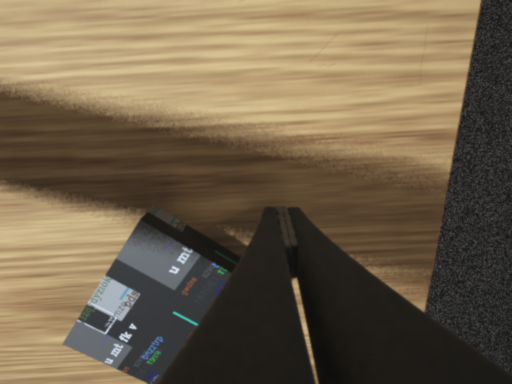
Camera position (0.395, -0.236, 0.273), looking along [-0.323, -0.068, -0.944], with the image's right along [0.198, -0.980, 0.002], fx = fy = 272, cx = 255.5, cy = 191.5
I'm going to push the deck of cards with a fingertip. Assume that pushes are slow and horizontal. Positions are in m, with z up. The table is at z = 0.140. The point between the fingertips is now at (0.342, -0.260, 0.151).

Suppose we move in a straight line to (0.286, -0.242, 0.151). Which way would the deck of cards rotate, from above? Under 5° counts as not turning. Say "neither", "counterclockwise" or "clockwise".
clockwise

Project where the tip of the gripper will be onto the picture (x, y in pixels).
(225, 303)
